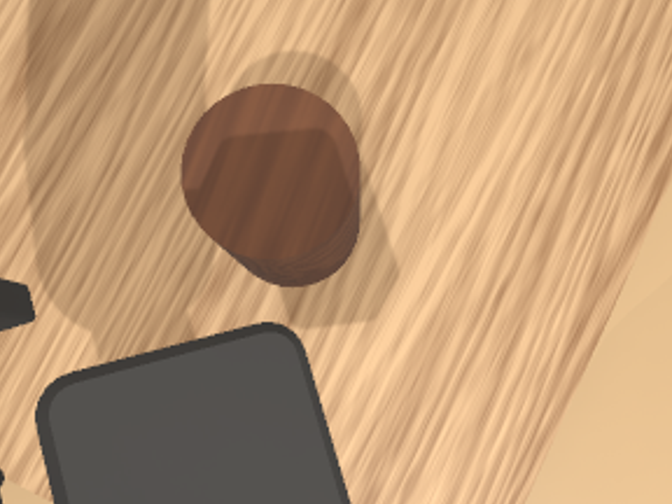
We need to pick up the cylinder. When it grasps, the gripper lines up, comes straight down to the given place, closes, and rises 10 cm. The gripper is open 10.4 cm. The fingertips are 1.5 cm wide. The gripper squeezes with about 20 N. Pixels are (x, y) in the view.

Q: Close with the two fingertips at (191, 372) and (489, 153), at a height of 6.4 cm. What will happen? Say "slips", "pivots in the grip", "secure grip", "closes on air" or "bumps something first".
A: slips
